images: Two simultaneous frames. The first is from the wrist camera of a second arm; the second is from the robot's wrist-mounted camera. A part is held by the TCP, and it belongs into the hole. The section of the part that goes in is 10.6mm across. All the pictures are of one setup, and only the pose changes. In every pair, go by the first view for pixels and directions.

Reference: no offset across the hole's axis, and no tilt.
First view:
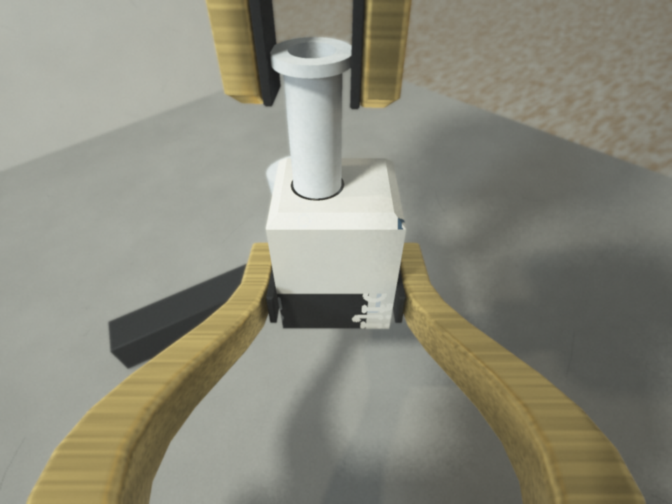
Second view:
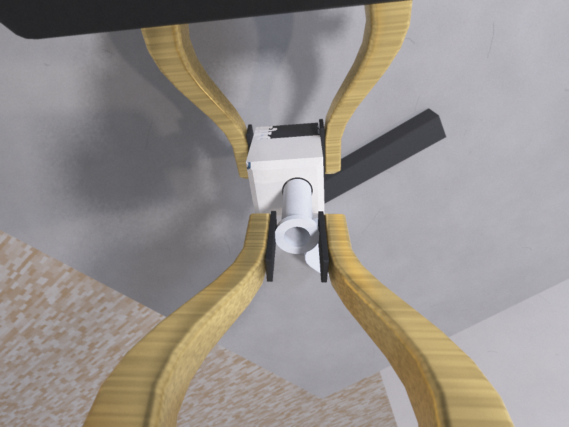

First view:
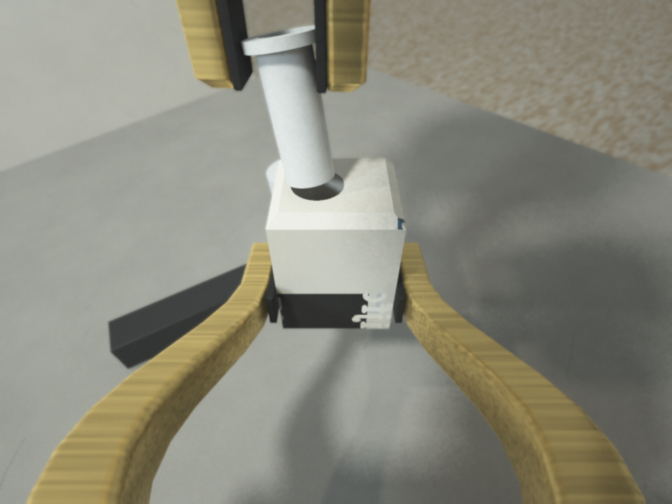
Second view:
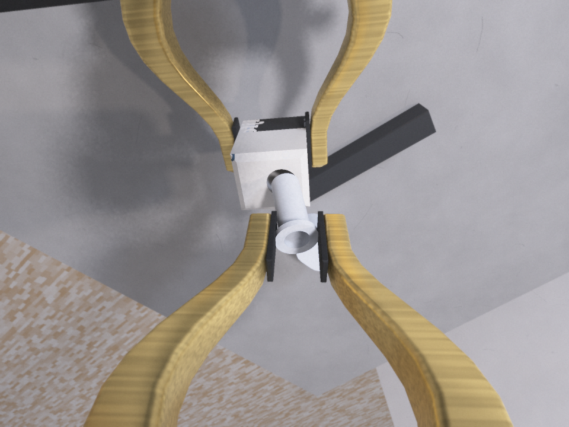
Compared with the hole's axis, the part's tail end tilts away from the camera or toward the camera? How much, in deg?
Away, 10.9°
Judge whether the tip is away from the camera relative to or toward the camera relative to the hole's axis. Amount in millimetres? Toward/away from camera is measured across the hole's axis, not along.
Toward, 0.4 mm
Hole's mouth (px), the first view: (317, 184)
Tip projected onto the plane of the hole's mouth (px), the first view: (311, 185)

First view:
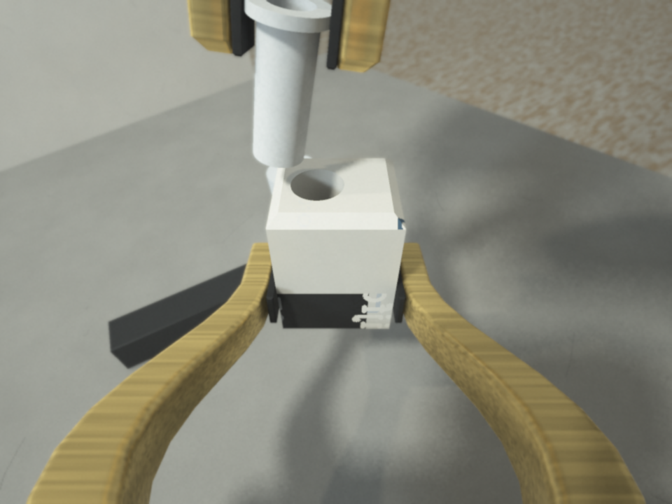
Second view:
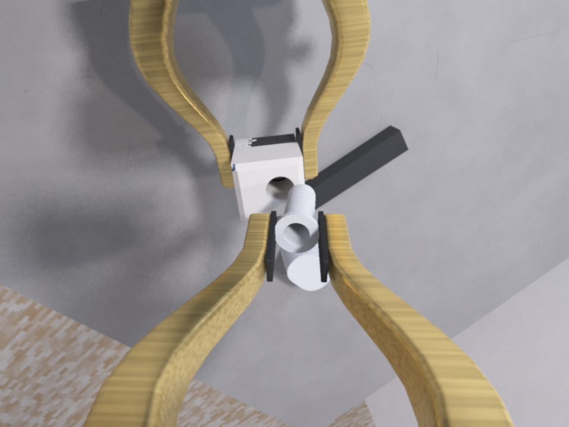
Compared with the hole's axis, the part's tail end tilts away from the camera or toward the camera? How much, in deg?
Toward, 1.7°
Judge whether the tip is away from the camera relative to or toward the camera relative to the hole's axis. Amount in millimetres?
Away, 1.2 mm
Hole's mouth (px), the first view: (317, 184)
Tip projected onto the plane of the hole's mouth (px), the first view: (282, 183)
